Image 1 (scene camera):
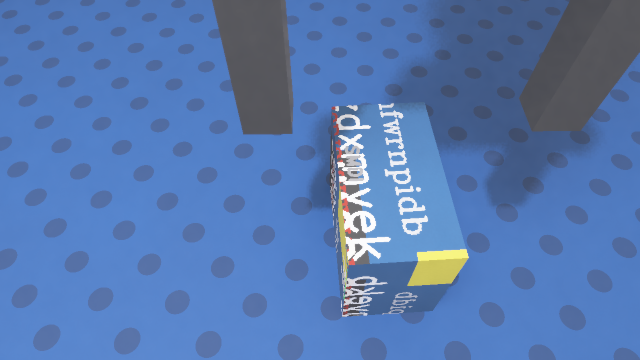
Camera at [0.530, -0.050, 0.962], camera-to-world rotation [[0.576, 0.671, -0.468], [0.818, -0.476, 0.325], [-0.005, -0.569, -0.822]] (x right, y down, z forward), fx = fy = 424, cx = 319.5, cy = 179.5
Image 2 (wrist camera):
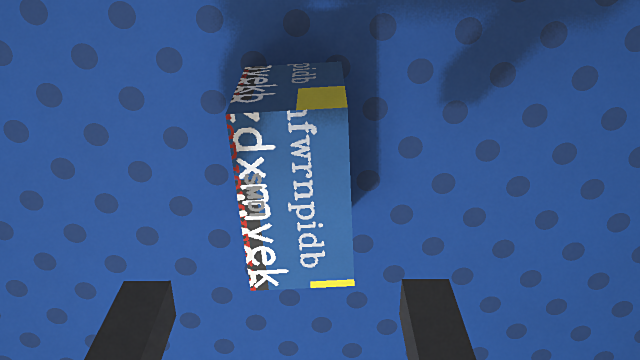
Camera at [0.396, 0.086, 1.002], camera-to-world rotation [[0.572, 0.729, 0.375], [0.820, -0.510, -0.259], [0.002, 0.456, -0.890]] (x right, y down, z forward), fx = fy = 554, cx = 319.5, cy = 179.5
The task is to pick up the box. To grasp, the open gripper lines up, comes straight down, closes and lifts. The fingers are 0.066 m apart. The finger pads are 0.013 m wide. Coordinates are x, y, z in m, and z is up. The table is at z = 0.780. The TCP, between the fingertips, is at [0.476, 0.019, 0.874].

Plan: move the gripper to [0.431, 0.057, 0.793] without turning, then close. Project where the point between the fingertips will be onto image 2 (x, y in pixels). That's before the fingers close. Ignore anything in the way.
[309, 32]

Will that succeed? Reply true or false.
false
